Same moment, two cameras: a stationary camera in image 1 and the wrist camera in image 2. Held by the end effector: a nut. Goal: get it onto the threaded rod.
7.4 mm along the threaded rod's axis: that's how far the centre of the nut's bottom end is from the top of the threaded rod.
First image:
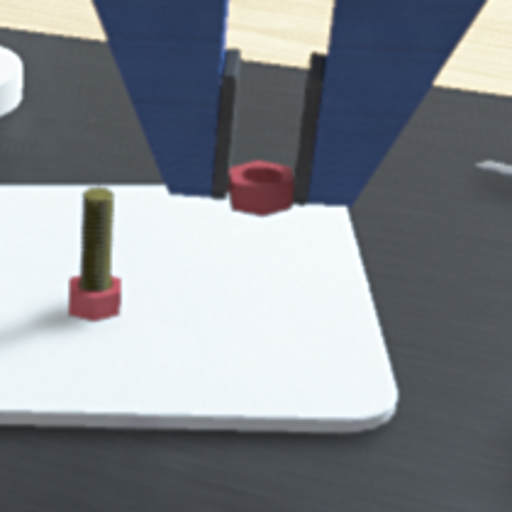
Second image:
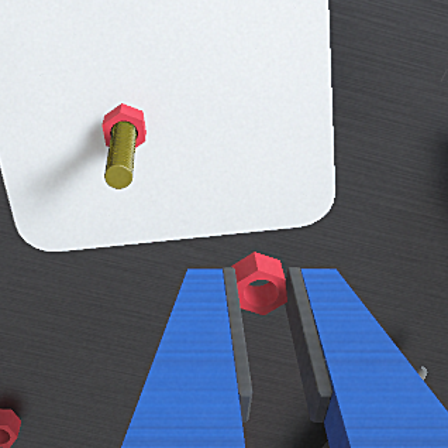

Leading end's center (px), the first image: [259, 204]
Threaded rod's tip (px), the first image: [98, 193]
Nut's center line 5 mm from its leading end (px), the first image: [261, 175]
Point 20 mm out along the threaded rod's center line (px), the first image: [102, 83]
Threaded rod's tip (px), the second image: [118, 177]
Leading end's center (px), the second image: [257, 273]
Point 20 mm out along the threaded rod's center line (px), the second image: [109, 247]
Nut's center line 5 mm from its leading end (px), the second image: [261, 292]
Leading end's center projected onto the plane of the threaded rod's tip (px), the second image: [251, 246]
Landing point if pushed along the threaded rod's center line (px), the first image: [255, 246]
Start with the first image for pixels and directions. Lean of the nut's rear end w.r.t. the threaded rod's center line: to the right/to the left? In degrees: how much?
1° left
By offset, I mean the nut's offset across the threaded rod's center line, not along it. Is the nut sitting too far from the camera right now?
No
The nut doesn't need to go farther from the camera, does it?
Yes, it does.
